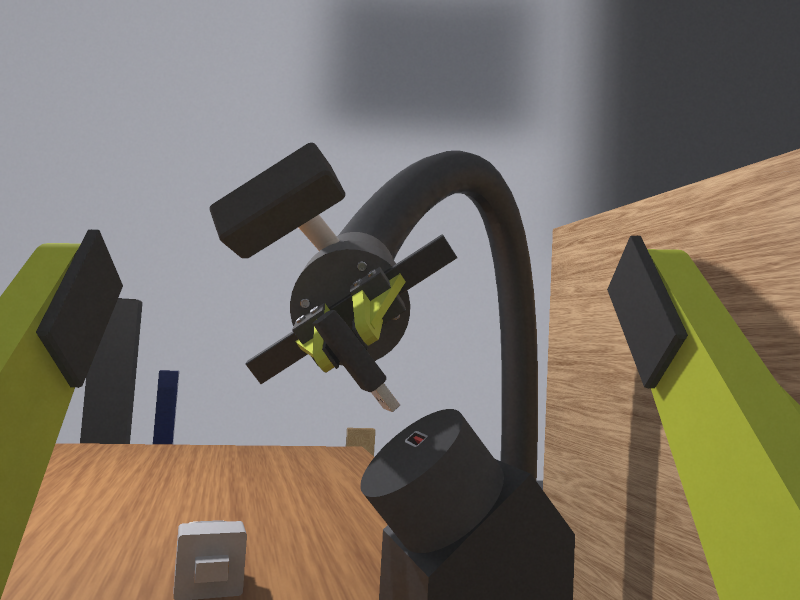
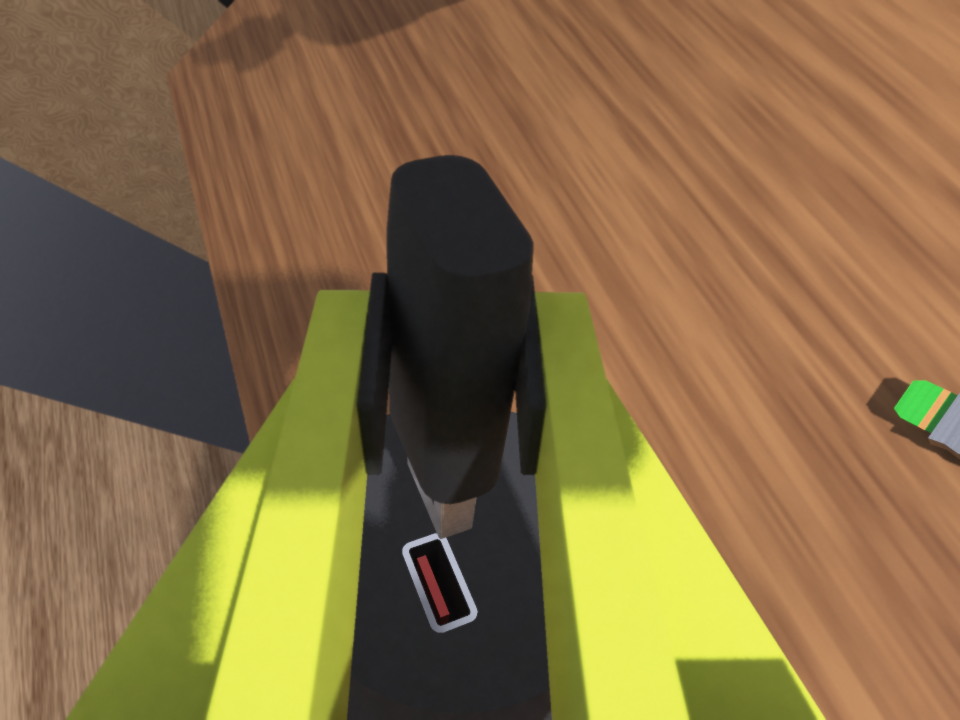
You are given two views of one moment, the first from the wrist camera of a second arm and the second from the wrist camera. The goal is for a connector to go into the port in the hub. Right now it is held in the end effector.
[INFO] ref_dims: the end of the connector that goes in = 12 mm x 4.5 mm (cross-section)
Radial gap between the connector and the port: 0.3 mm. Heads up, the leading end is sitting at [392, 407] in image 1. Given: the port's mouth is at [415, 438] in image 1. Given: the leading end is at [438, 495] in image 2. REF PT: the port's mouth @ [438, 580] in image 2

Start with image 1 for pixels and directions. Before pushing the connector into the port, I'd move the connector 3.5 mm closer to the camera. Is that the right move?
No. That move goes the wrong way. Shift the connector 3.5 mm farther from the camera. Then slide it straight in.
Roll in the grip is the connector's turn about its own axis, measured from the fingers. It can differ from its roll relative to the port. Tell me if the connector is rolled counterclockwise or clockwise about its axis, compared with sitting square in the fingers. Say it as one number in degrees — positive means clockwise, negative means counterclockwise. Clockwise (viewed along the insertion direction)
-22
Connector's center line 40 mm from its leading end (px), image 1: [332, 329]
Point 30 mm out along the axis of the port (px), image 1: [373, 382]
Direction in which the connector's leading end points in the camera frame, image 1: [0.59, 0.80, 0.15]
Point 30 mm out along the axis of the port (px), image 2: [449, 468]
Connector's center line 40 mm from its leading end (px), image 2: [456, 265]
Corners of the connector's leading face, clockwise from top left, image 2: [406, 463], [438, 453], [472, 528], [439, 540]
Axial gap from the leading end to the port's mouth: 18.2 mm
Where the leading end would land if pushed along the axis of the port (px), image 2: [434, 558]
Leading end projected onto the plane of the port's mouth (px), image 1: [417, 441]
